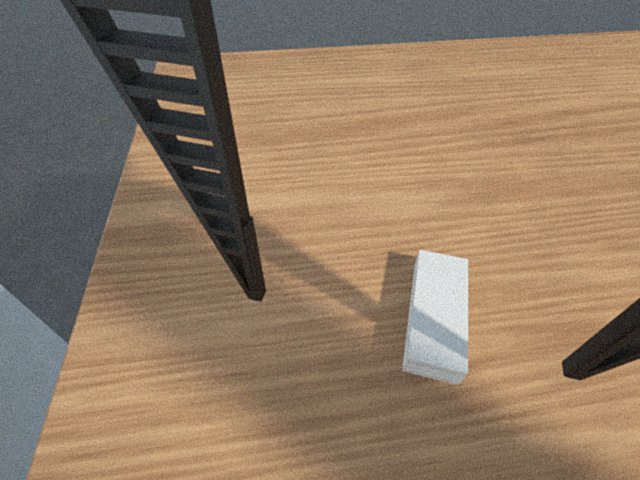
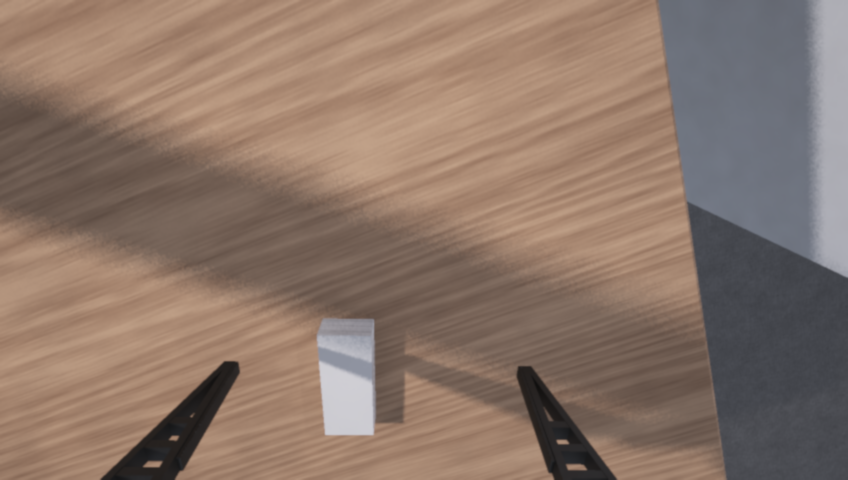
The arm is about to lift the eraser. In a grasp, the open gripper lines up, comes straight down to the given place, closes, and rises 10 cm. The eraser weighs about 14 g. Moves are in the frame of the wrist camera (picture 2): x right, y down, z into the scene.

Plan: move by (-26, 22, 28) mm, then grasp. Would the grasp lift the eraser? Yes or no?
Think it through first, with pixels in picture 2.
Open fingertips: (209, 397) and (445, 400)
Their height above the table: 16 mm
Way in: clear.
Between the pads: nothing. They close 3 mm short of it.
Answer: No

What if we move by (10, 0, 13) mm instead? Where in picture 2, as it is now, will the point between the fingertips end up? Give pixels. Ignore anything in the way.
(406, 358)

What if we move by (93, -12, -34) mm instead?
(680, 364)

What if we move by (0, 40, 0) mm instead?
(379, 472)
